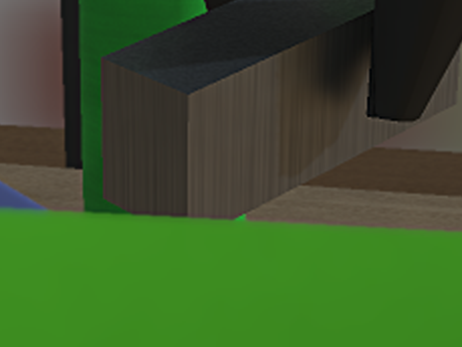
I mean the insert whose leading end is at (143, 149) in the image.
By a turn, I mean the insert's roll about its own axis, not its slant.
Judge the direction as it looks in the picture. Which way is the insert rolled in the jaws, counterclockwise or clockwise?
clockwise
